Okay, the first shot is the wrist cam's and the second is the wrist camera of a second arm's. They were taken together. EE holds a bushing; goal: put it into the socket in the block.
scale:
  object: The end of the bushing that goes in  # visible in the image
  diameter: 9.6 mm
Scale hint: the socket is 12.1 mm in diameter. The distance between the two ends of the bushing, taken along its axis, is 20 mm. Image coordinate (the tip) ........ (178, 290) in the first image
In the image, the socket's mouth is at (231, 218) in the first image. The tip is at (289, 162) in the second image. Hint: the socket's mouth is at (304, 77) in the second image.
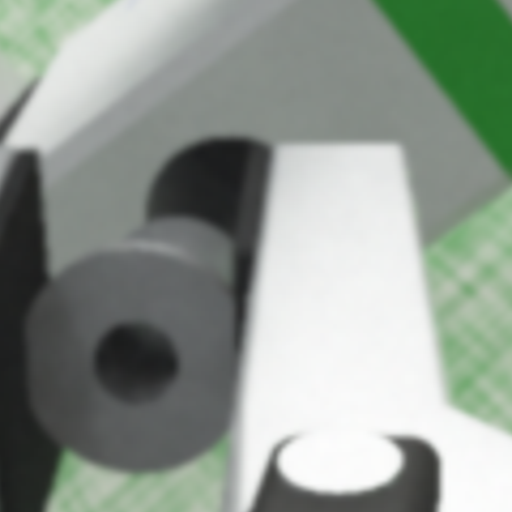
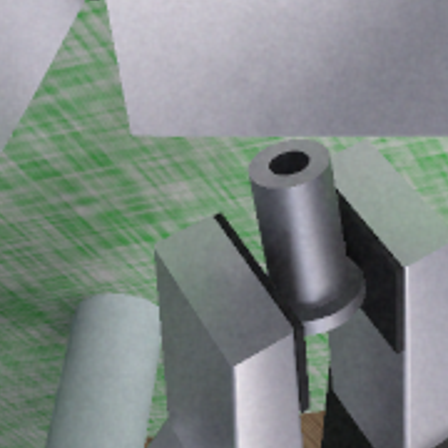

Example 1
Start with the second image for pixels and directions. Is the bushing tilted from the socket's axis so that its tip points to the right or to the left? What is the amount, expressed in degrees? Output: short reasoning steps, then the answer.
Tip at (289, 162)
10 mm back along its center line: (301, 232)
If it were straight, that would be at (295, 224)
The difference has a component of 5.1 px to the right
At about 8.45 px/mm, that's 5.1 / 8.45 = 0.6 mm
Its tail end leans asin(0.6 / 10) = 3° that way, so its tip points to the left
=> 3 degrees left

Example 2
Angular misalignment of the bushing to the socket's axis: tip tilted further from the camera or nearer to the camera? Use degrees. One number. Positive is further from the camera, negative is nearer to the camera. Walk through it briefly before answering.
Tip at (289, 162)
10 mm back along its center line: (301, 232)
If it were straight, that would be at (295, 224)
The difference has a component of 9.7 px nearer to the camera
At about 6.2 px/mm, that's 9.7 / 6.2 = 1.6 mm
Its tail end leans asin(1.6 / 10) = 9° that way, so its tip points further from the camera
=> +9

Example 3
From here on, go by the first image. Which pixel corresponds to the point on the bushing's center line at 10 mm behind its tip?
(158, 324)

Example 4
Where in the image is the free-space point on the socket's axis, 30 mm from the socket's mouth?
(190, 395)

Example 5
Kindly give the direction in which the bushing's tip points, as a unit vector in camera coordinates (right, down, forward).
[0.03, -0.24, 0.97]

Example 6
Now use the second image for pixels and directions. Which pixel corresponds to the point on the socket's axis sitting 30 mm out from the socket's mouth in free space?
(321, 266)

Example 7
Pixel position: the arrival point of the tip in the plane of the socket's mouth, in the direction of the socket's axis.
(281, 83)

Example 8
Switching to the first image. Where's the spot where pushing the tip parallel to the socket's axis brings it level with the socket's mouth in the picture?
(195, 228)

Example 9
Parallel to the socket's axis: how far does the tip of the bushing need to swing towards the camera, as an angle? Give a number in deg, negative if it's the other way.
+9

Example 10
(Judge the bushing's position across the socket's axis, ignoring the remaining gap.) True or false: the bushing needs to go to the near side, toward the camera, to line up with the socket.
True
